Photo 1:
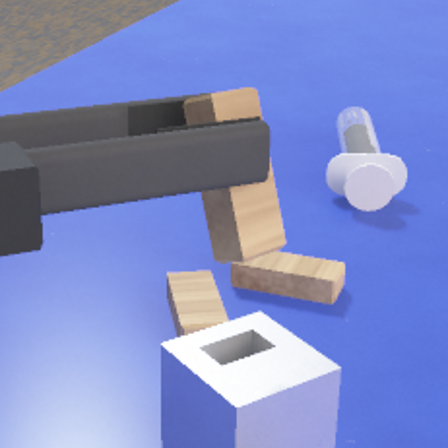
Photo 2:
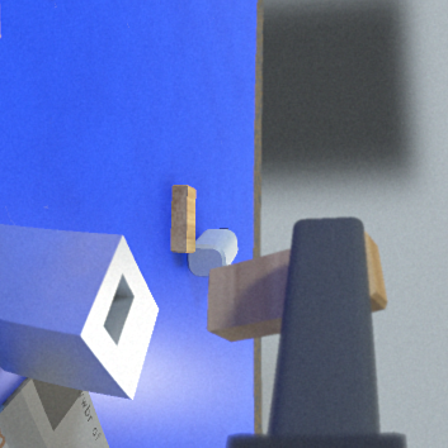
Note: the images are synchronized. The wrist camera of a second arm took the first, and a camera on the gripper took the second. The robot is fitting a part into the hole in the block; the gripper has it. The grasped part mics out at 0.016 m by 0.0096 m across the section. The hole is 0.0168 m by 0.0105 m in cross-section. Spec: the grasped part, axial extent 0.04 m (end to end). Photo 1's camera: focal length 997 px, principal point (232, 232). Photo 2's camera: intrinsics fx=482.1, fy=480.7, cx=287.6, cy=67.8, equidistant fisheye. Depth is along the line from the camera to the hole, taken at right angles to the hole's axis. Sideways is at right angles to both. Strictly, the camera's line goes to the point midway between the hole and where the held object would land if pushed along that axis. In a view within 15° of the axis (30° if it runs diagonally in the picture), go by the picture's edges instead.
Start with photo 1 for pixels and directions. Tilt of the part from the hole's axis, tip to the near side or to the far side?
Near side
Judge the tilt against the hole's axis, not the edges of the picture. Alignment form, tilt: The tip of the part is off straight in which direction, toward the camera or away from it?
The tip is off straight by 17.5° toward the camera.
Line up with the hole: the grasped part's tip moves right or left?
Left
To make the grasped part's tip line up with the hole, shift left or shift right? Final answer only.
Left
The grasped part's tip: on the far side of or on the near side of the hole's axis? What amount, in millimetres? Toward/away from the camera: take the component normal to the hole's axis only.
Far side, 2 mm
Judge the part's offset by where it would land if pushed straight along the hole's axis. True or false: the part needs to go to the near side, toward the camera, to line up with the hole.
True
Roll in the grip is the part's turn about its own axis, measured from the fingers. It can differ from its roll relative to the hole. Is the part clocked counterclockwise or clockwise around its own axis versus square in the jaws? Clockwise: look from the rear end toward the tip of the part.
Counterclockwise
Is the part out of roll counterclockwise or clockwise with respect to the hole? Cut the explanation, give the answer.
Counterclockwise
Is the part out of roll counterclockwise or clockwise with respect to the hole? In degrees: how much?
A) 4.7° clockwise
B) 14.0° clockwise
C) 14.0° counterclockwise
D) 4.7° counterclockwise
C
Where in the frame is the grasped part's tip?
(251, 256)
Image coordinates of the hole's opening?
(237, 347)
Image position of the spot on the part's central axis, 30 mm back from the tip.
(227, 134)
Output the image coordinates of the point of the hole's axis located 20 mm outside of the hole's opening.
(239, 275)
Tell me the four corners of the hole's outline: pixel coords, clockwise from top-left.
(198, 347), (252, 329), (276, 346), (221, 366)
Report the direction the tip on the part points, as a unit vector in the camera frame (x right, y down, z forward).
[0.19, 0.97, 0.12]
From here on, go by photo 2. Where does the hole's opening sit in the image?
(119, 310)
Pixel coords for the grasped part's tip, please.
(216, 306)
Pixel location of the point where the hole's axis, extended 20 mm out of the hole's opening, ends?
(196, 317)
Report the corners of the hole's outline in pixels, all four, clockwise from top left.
(122, 272), (135, 296), (117, 348), (102, 326)
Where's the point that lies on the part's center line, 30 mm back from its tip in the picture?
(333, 279)
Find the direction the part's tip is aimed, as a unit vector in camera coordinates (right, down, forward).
[-0.89, 0.38, 0.26]
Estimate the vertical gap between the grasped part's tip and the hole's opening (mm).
24 mm
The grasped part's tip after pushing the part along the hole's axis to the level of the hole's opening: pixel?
(123, 300)
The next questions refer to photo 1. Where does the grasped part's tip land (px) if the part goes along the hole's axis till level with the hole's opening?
(248, 343)
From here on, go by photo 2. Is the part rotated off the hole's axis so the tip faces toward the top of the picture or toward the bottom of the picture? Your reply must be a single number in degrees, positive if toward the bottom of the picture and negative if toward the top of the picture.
11.4
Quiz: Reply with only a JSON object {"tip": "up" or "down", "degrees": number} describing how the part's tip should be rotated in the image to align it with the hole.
{"tip": "up", "degrees": 11.4}
